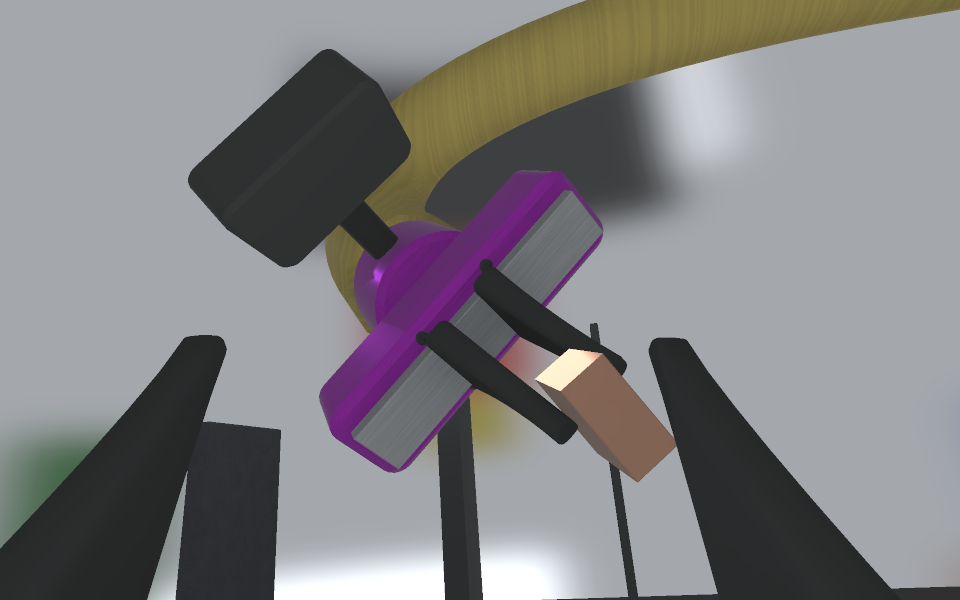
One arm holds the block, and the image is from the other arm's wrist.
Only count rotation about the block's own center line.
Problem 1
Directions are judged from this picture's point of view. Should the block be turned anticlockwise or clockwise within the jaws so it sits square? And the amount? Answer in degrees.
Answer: anticlockwise, 8°
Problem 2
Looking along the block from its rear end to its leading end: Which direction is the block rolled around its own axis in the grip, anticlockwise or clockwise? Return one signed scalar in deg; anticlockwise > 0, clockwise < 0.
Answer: +8
